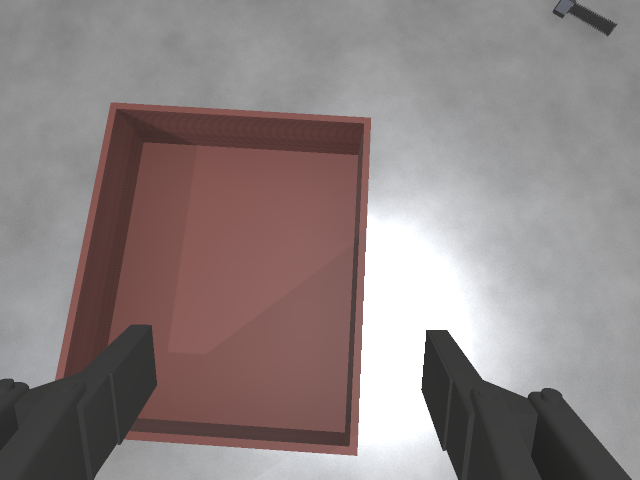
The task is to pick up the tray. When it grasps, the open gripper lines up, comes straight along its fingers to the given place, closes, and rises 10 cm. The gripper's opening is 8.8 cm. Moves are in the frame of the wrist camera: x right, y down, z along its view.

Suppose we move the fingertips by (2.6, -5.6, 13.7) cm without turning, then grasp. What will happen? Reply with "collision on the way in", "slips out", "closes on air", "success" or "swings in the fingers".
success

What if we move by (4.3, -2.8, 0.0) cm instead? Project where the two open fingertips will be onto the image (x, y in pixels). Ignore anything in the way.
(286, 270) and (555, 275)

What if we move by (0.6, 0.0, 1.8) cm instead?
(189, 343) and (429, 347)

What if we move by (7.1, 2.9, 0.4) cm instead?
(370, 439) and (631, 444)

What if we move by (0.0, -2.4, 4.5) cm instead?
(193, 273) and (399, 277)
